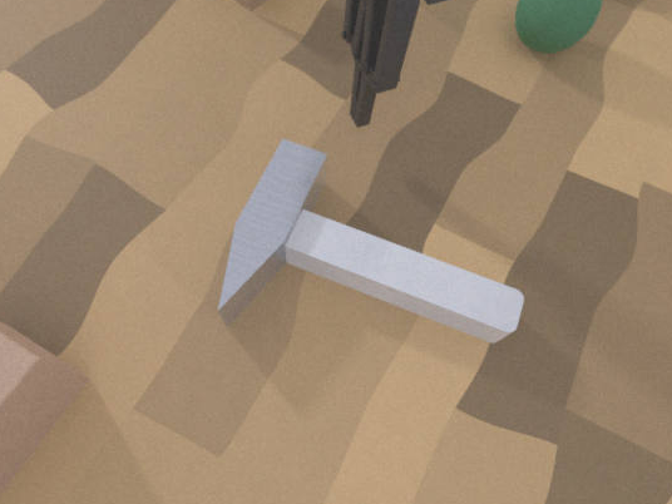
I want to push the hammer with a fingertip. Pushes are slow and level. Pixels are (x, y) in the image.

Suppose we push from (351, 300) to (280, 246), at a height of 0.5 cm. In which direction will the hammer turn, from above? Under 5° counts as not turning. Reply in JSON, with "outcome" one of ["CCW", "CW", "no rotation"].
{"outcome": "no rotation"}
